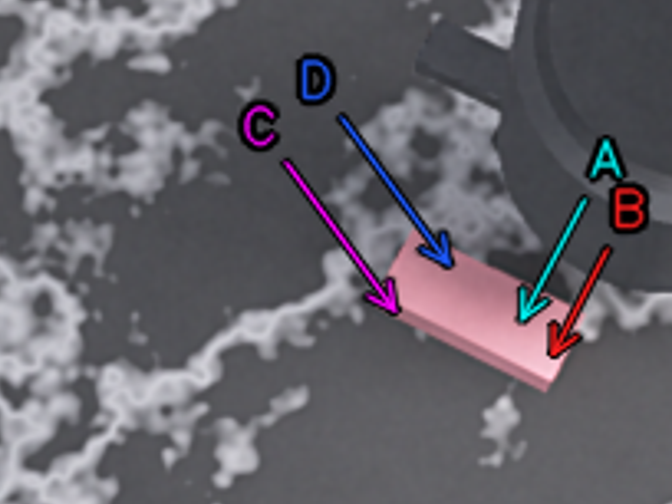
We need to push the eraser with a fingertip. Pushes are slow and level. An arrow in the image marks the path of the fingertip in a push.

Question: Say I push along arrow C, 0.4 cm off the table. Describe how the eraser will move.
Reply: It slides, and turns counterclockwise by about 10° (seen from above).
